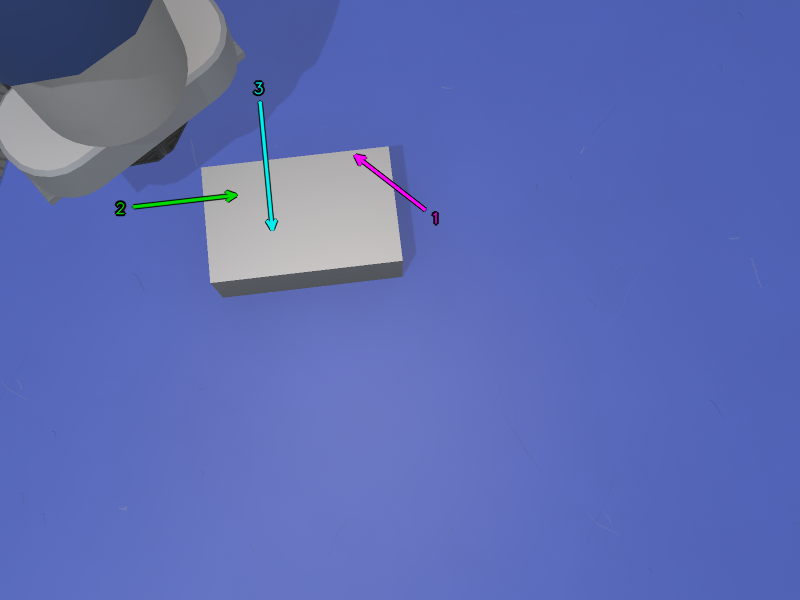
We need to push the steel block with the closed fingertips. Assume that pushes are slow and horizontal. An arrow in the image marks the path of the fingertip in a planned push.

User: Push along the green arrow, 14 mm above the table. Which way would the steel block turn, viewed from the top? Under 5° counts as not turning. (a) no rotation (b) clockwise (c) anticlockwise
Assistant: b
